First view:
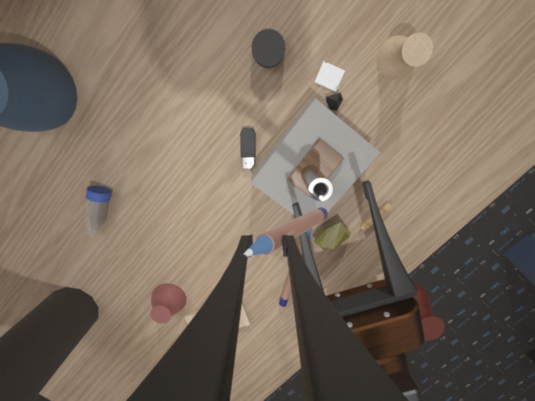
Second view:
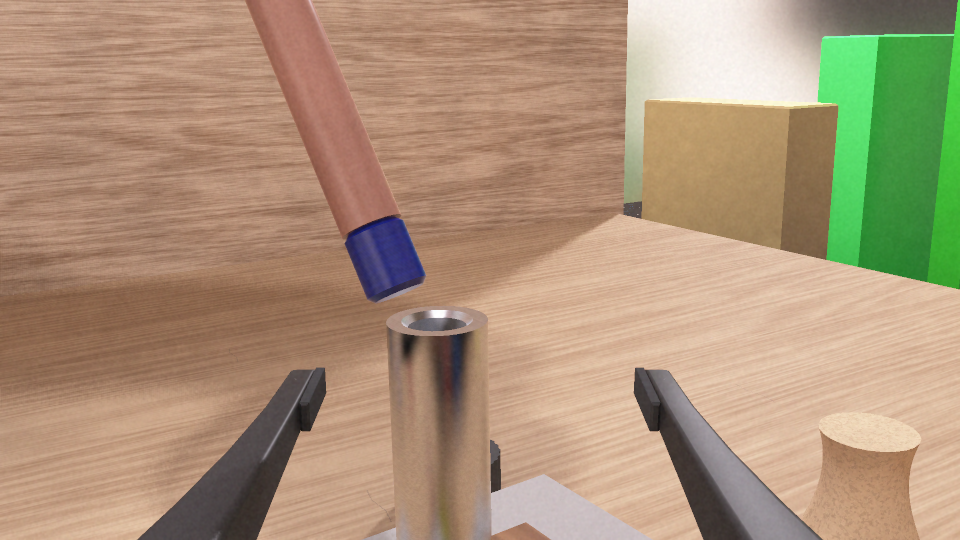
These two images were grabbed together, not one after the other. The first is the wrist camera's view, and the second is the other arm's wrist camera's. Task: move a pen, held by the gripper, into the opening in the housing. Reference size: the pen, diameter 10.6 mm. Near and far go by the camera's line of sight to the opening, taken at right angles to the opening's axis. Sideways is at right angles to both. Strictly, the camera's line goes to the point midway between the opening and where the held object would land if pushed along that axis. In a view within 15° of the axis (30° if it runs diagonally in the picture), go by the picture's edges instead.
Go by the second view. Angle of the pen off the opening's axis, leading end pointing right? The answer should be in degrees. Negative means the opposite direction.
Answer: 20
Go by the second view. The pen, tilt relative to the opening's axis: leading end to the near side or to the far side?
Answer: near side
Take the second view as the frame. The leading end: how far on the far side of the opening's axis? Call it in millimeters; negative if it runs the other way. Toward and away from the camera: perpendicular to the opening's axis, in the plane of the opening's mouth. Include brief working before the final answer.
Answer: The second view: leading end at (399, 293), opening at (437, 320)
The first view: leading end at (321, 213), opening at (320, 189)
Let g be the gap along the axis, d the offset away from the second view's camera, and s the offset to the right in the second view
s ≈ -6.5 mm
In the second view it looks 4.7 mm out along the axis: 0.96 g + 0.3 d + 0.01 s = 4.7
In the first view it looks 16.5 mm out along the axis: 0.31 g - 0.93 d + 0.19 s = 16.5
Solving: g = 9.9 mm, d = -15.8 mm
Final answer: -15.8
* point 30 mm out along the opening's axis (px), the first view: (327, 200)
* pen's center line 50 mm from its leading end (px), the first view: (300, 225)
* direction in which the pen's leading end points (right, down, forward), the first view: [0.44, -0.11, 0.89]
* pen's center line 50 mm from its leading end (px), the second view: (287, 22)
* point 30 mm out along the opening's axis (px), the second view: (431, 159)
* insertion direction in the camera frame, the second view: [0.02, 0.97, 0.24]
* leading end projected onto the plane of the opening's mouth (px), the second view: (401, 349)
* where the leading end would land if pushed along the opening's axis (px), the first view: (319, 209)
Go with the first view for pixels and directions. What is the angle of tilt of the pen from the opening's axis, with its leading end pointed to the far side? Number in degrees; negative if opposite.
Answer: 22
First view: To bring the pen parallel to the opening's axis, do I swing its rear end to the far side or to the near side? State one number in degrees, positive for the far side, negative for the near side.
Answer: 22
